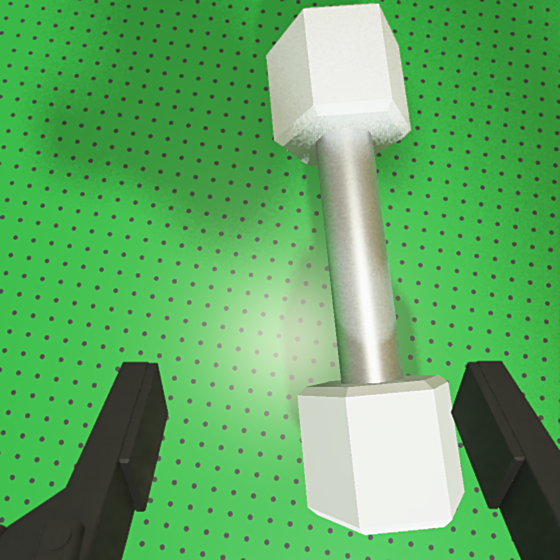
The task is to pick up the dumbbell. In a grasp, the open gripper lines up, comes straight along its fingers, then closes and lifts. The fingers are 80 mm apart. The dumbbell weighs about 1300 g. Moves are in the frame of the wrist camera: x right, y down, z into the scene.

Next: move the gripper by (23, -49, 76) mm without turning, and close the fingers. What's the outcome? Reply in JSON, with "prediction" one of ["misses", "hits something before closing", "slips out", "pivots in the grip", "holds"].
{"prediction": "holds"}

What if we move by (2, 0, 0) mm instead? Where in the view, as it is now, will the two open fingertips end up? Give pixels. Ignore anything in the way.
(169, 388) and (463, 387)

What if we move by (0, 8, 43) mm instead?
(193, 381) and (412, 381)

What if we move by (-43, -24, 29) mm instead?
(56, 296) and (295, 296)
